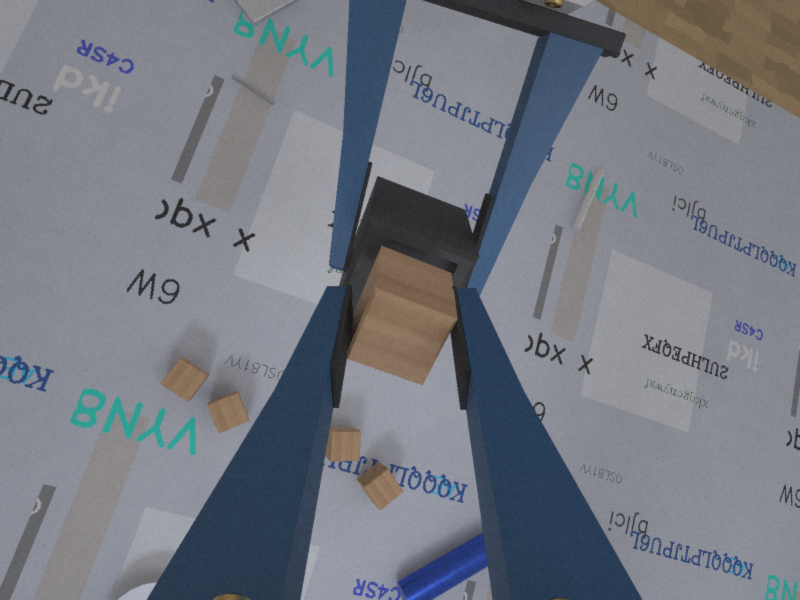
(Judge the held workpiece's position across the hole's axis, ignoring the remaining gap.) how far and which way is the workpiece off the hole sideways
2.0 mm left
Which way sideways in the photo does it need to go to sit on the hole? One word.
right
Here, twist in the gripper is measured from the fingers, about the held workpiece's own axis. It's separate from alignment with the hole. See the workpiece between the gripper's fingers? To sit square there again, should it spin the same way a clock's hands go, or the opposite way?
It should spin the opposite way to a clock's hands, by 21°.
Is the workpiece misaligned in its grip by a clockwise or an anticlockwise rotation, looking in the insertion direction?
Clockwise
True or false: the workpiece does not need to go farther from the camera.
False
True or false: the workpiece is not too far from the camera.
True
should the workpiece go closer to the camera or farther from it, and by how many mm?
farther from the camera, 7.2 mm
